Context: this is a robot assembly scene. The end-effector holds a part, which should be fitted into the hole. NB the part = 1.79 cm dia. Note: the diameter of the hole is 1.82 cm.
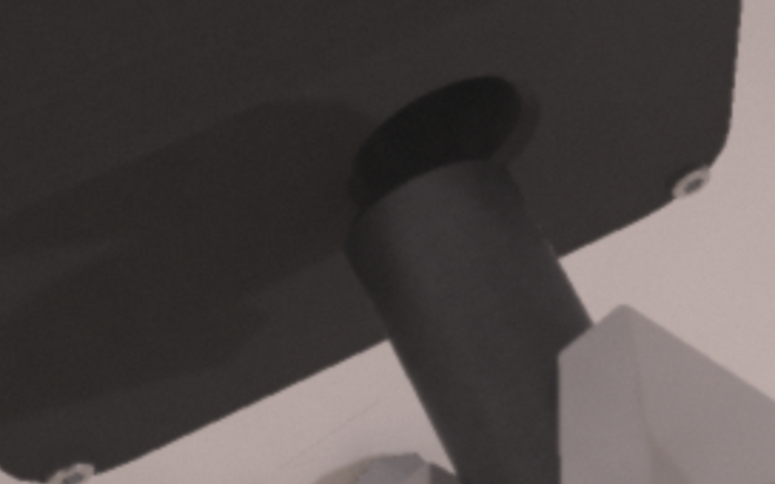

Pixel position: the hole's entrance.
[445, 149]
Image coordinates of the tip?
[419, 197]
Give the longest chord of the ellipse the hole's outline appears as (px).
184
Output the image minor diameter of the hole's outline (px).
94
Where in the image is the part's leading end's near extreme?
[403, 172]
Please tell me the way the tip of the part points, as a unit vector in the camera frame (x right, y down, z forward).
[-0.46, -0.82, 0.34]
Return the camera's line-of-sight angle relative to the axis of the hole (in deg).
59
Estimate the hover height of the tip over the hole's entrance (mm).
3.4
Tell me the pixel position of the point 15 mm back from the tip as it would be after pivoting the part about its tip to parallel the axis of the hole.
[486, 319]
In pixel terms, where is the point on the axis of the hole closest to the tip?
[460, 174]
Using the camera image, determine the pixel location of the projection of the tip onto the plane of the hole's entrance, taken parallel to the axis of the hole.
[404, 171]
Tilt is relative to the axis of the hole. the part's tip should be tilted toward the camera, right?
no
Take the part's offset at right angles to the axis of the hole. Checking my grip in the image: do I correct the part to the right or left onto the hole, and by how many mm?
Right, 4.6 mm
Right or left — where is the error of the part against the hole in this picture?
Left
